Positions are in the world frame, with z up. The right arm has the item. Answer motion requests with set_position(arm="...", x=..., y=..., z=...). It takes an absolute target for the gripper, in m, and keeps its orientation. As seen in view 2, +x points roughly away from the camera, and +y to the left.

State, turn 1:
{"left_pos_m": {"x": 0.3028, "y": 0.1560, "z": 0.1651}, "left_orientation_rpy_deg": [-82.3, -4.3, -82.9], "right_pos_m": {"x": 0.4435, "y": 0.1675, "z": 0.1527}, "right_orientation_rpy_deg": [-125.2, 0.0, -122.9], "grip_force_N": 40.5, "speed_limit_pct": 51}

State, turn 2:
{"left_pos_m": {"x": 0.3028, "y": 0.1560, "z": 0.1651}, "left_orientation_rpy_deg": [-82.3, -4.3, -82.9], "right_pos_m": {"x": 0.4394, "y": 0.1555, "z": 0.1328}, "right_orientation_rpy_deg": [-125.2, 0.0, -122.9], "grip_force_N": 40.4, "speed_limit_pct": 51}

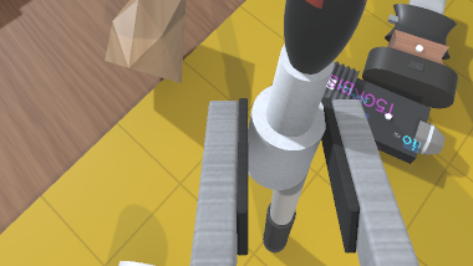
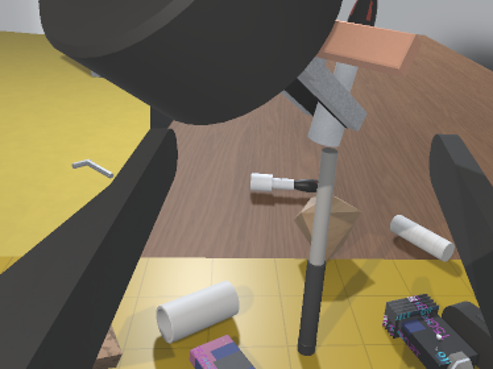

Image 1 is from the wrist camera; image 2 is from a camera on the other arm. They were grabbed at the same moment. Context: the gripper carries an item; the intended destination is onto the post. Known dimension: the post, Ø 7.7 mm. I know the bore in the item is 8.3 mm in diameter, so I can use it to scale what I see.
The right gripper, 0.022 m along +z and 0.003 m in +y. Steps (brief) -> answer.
Now at {"x": 0.4394, "y": 0.1555, "z": 0.1328}
Move by {"x": 0.0000, "y": 0.0030, "z": 0.0220}
x: 0.4394 + 0.0000 = 0.4394
y: 0.1555 + 0.0030 = 0.1585
z: 0.1328 + 0.0220 = 0.1548
Final answer: set_position(arm="right", x=0.4394, y=0.1585, z=0.1548)
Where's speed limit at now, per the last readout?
51%
